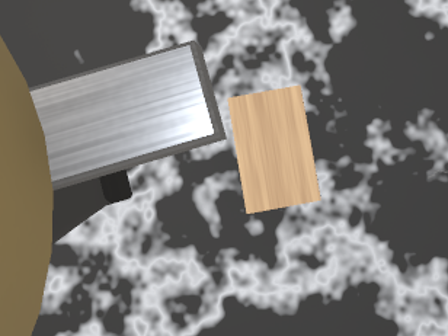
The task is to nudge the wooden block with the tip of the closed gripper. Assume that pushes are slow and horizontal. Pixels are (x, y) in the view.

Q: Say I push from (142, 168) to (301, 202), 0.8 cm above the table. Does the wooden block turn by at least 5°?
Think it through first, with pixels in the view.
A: In the view, it goes mostly right.
The center of mass is at (275, 149).
The push's line passes below the center of mass.
Pushing right, below the center of mass, turns it counterclockwise.
Answer: Yes.
